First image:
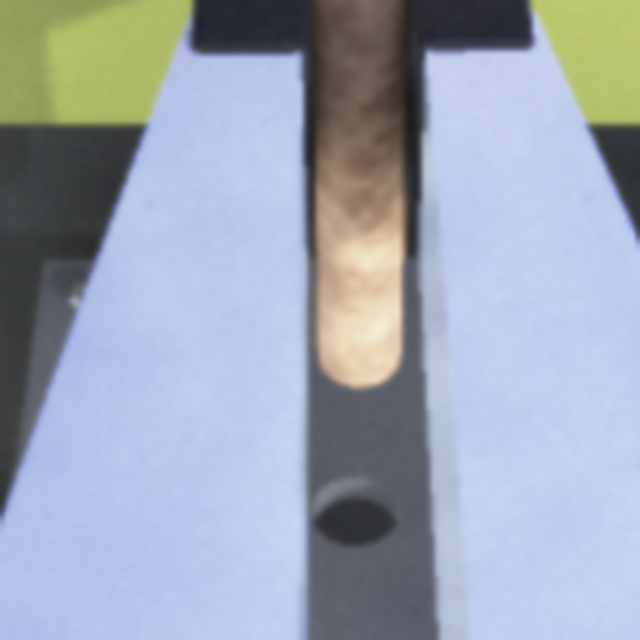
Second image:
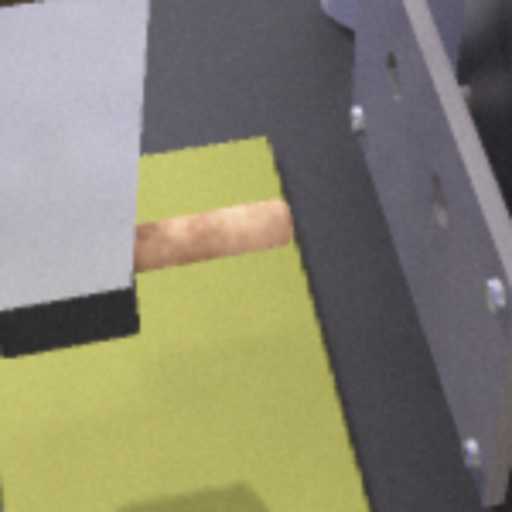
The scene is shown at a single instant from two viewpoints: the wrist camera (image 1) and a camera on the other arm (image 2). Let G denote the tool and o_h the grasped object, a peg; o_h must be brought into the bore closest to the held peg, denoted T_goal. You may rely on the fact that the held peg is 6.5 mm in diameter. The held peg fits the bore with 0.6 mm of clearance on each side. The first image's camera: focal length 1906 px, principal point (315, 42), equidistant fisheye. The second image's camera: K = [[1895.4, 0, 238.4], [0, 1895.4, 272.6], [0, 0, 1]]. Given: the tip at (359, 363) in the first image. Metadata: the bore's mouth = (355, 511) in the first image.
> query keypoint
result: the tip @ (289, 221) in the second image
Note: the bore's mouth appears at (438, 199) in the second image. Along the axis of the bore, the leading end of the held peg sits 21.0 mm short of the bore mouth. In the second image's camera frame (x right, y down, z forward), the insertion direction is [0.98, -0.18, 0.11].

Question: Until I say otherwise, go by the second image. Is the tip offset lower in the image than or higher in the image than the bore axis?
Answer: higher
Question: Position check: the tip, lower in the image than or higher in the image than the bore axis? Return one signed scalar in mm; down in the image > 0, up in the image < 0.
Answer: -0.7
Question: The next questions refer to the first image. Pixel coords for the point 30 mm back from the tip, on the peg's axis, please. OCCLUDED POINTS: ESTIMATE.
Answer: (359, 76)
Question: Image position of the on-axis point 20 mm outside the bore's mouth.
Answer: (355, 364)
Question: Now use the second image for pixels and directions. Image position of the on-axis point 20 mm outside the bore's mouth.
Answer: (297, 225)
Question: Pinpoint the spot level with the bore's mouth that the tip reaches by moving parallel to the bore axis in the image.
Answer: (438, 194)
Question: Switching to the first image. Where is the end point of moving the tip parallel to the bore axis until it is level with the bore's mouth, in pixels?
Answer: (358, 518)
